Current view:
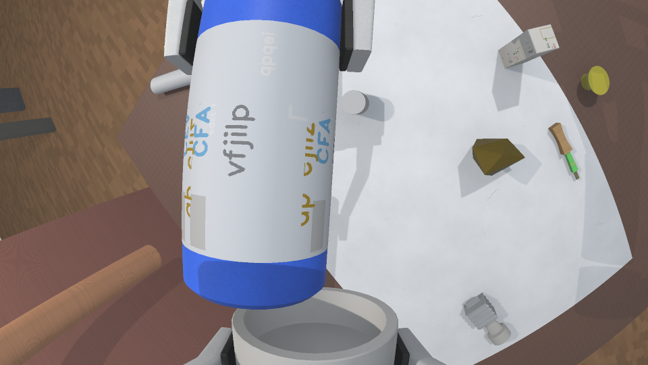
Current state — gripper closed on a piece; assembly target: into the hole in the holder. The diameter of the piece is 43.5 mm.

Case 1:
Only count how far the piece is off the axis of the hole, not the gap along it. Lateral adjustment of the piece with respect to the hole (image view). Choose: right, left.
Right
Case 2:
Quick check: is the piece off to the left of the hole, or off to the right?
It's off to the left.
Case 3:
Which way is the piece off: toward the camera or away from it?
Toward the camera, 1.6 mm.
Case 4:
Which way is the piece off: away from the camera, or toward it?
toward
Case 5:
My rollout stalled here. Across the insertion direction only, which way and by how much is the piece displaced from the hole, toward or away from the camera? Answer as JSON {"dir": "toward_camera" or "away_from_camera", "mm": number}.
{"dir": "toward_camera", "mm": 1.6}
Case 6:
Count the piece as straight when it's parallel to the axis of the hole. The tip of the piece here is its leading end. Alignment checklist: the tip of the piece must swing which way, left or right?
right
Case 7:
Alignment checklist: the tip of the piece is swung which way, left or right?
left
